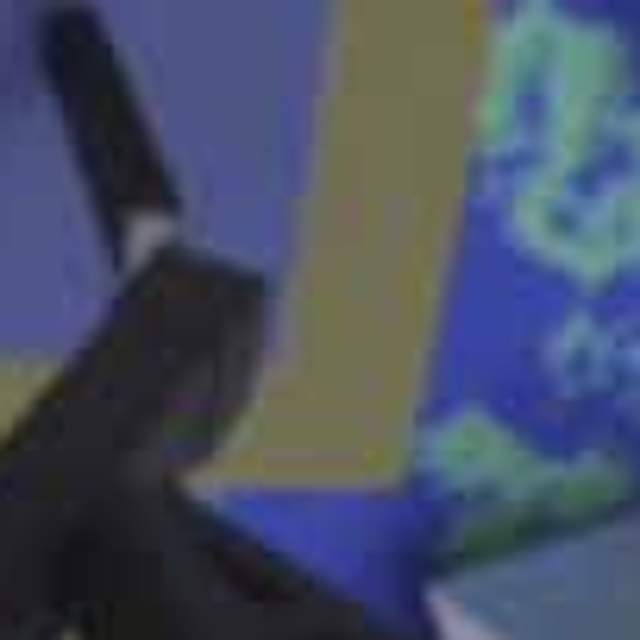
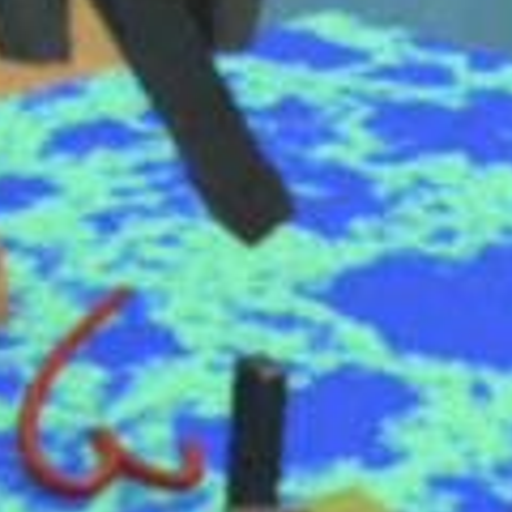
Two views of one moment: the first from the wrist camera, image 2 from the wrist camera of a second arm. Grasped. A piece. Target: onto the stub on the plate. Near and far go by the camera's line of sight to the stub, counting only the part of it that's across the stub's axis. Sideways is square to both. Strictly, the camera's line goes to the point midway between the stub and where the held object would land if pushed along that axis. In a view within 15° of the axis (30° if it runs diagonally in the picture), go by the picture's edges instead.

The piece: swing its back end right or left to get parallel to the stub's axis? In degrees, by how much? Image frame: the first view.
right, 33°
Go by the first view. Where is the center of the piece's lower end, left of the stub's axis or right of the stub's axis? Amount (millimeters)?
right, 2 mm
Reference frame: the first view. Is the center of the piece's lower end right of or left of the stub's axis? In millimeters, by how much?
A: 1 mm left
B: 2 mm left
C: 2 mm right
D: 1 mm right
C
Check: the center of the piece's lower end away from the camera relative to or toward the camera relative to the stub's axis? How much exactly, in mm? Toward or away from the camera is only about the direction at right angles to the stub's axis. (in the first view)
toward, 4 mm
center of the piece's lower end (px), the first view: [207, 321]
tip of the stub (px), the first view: [149, 245]
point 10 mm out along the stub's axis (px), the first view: [170, 299]
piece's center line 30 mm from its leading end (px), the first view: [31, 542]
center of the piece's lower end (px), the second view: [254, 214]
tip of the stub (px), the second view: [261, 360]
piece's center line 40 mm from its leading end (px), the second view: [146, 20]
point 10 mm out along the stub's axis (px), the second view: [265, 301]
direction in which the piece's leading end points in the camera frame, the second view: [0.38, 0.59, 0.71]
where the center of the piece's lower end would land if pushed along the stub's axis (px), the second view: [245, 347]
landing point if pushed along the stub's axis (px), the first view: [156, 195]
